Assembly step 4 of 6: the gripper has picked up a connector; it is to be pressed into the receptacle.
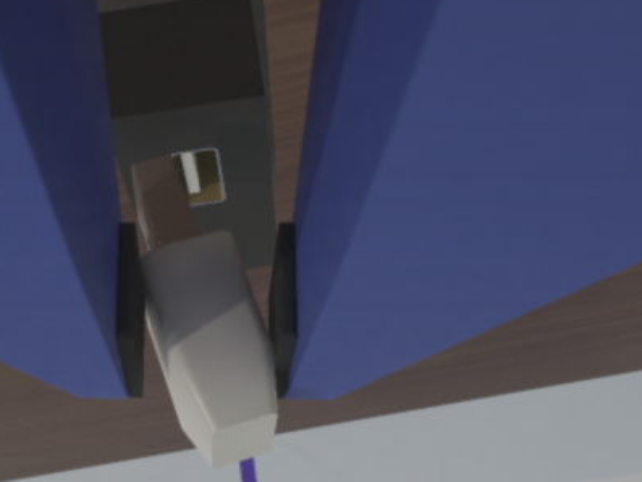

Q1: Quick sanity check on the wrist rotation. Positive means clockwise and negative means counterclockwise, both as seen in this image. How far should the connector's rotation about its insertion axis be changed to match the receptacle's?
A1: -6°
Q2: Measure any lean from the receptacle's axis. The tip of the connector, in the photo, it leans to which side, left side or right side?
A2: left
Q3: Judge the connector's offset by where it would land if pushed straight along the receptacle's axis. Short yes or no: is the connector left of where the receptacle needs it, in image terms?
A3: Yes
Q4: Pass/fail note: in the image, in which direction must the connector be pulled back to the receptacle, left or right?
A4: Right
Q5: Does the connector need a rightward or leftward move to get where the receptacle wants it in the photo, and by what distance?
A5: Rightward, 5.4 mm
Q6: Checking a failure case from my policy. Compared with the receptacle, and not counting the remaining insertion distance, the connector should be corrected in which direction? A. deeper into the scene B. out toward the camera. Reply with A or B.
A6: A
